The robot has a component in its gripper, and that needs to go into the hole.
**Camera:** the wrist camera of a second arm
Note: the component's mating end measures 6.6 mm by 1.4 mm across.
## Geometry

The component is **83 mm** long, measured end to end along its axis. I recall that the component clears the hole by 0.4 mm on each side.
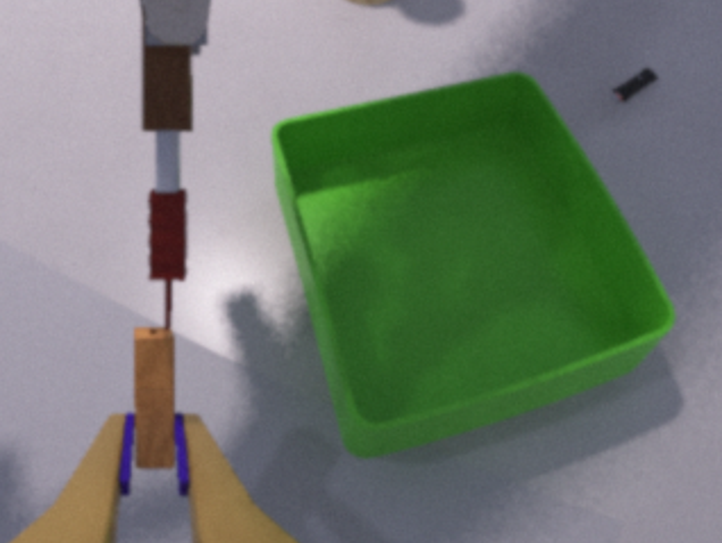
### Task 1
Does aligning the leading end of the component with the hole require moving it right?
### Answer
No
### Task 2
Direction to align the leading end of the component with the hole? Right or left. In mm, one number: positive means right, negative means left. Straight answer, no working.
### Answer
-4
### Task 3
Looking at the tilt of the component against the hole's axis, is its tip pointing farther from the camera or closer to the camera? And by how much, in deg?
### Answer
Farther, 6.3 deg
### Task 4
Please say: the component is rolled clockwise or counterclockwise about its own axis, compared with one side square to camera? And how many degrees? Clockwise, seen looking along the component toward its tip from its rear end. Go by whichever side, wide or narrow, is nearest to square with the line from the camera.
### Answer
Can't tell exactly from this view: somewhere between 29.0 deg clockwise and 14.0 deg counterclockwise. A closer look or another angle would help.
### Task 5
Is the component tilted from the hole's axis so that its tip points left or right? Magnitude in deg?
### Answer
Left, 0.1 deg
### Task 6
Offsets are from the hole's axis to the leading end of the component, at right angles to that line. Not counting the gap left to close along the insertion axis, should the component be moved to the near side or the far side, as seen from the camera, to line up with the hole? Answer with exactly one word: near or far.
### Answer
far
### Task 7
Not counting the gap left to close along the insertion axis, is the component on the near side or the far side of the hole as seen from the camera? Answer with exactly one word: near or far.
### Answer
near
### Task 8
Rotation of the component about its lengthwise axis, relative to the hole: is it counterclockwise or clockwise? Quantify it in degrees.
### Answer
Hard to tell from this view: probably between 20.0 deg clockwise and 22.0 deg counterclockwise. I'd look again from closer, or from another side.
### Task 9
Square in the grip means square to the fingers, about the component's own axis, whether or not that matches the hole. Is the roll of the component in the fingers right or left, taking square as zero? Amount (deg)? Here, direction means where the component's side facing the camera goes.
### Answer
Unclear from this view: somewhere between 29.0 deg left and 13.0 deg right. I'd look again from closer, or from another side.
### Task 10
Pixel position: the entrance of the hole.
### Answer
(153, 332)
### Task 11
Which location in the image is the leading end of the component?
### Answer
(168, 327)
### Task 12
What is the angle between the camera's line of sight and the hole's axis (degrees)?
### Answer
79.6 deg
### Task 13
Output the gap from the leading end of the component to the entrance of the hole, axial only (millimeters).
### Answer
4 mm
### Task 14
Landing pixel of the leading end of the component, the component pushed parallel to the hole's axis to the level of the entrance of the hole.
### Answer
(168, 341)
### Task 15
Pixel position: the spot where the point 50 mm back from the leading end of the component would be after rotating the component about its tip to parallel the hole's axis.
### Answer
(167, 139)
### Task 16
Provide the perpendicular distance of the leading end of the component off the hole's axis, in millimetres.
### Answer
14 mm
